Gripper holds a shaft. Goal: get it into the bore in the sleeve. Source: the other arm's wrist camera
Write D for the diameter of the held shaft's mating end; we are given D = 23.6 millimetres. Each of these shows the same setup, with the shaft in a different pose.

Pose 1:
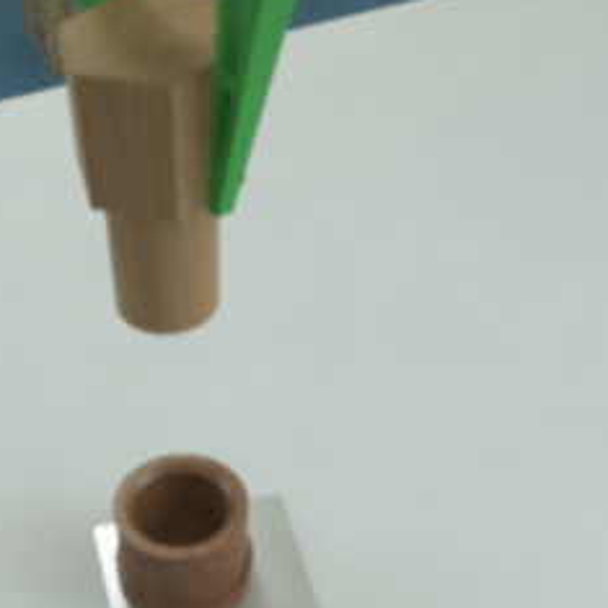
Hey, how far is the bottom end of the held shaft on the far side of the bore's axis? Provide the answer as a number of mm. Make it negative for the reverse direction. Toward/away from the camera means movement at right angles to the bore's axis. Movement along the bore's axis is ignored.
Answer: 0
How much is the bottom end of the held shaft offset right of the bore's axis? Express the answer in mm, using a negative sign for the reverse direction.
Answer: 0
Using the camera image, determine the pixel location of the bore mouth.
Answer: (180, 504)
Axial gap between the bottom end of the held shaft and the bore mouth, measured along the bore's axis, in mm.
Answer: 67 mm

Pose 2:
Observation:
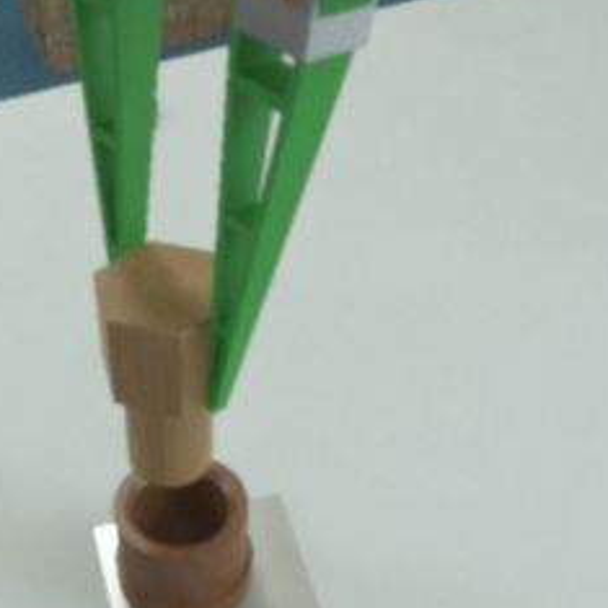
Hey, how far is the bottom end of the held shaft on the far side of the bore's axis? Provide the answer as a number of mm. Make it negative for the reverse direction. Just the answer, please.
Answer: +3
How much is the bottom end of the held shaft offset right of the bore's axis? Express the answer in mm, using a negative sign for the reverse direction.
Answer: -2
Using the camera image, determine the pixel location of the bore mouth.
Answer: (180, 504)
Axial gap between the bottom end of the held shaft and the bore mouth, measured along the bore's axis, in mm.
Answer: 17 mm

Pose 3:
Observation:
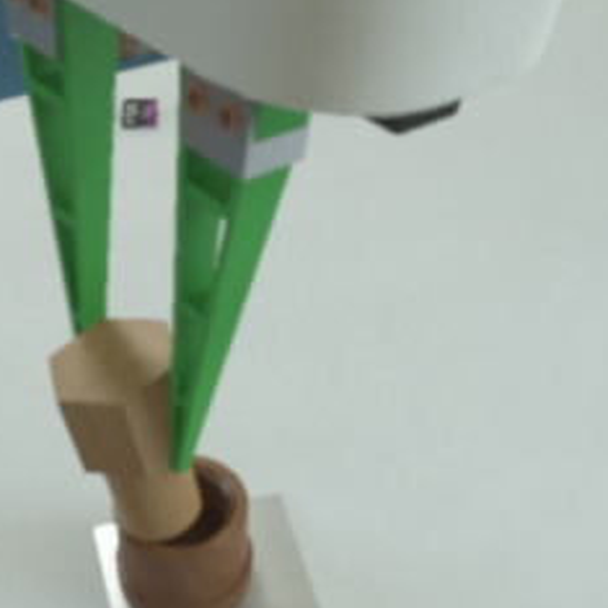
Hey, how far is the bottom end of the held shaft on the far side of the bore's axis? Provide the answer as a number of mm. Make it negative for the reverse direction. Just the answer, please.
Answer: -4
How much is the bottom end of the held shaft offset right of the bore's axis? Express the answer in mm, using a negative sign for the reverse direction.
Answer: -6
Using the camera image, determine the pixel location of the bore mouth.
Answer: (180, 504)
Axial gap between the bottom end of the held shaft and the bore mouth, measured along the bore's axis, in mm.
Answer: 3 mm

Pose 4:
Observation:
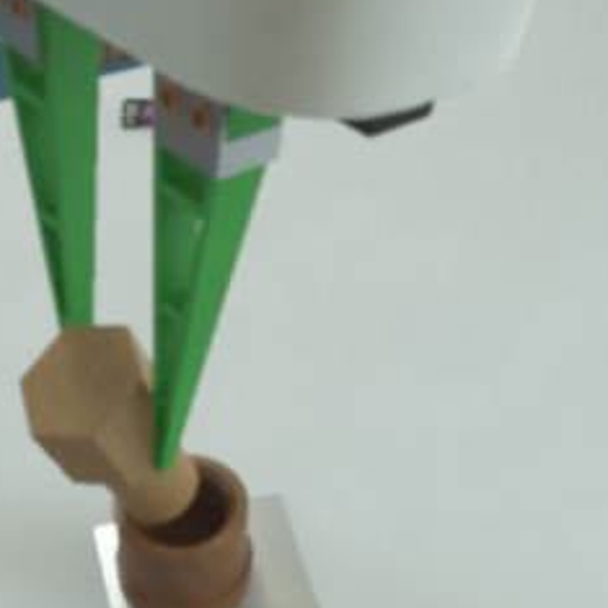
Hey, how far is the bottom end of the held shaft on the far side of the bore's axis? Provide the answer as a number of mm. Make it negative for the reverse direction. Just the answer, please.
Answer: +3
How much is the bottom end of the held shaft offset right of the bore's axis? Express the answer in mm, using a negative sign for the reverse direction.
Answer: -6
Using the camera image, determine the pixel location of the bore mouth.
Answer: (180, 504)
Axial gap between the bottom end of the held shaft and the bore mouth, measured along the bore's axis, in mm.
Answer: 5 mm

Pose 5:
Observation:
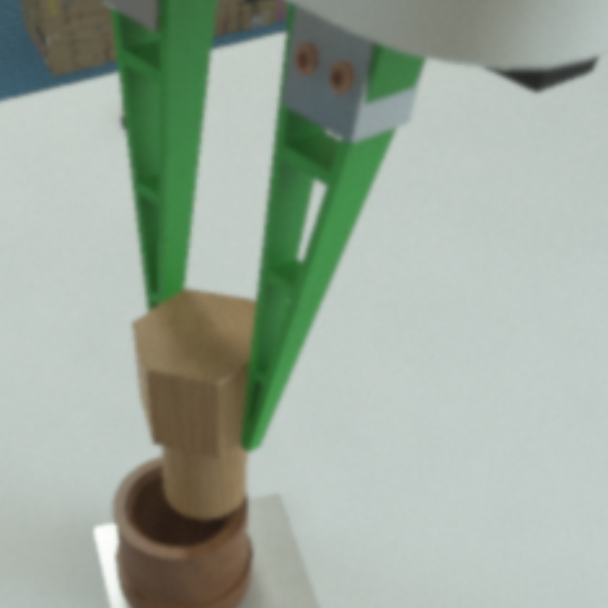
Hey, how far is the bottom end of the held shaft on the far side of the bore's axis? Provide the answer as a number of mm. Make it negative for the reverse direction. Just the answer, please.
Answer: 0
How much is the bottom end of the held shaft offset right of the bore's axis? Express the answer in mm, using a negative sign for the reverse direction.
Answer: +8
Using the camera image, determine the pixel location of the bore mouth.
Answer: (180, 504)
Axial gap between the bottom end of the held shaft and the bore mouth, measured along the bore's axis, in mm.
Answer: 6 mm

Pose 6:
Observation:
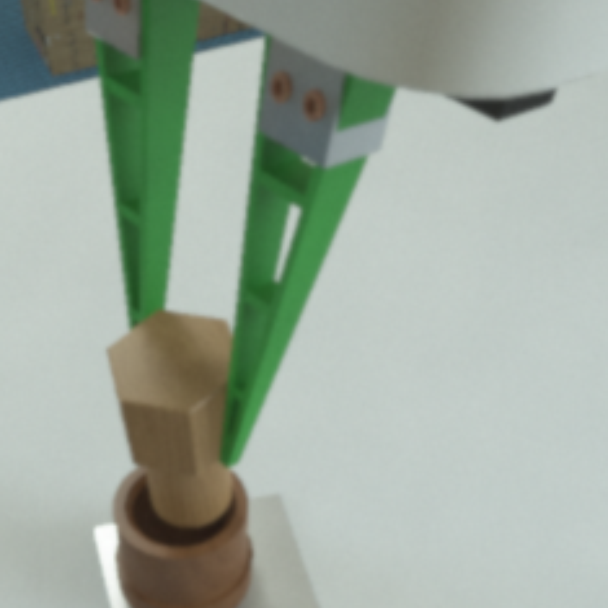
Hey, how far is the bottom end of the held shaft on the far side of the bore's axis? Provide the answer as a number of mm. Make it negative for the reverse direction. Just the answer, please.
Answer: +3
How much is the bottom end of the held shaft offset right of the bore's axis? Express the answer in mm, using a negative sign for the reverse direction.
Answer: +3
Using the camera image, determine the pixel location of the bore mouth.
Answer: (180, 504)
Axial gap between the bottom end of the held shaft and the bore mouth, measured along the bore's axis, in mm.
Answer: 1 mm

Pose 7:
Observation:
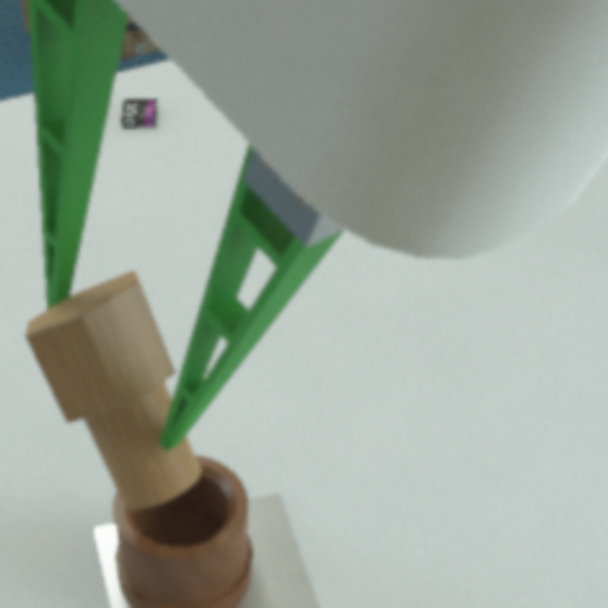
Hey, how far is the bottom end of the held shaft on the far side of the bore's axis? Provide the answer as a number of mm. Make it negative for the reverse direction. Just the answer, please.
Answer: -4
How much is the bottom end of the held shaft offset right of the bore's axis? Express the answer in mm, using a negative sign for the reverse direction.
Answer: -5
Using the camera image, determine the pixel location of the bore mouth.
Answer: (180, 504)
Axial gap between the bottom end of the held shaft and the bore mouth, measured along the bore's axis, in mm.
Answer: 13 mm

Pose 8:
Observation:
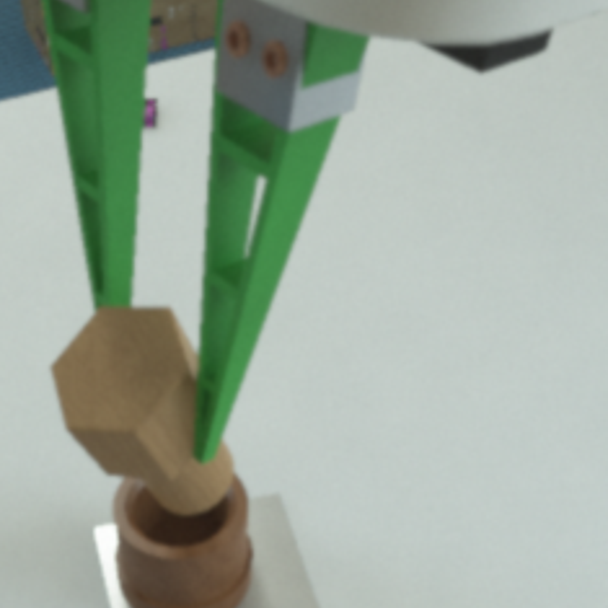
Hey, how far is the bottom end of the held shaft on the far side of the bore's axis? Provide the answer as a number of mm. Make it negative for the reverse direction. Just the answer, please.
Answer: -4
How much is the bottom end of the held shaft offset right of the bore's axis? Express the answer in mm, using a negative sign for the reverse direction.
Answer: +4
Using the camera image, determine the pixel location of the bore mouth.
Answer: (180, 504)
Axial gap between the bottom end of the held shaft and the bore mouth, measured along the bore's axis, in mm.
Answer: 16 mm
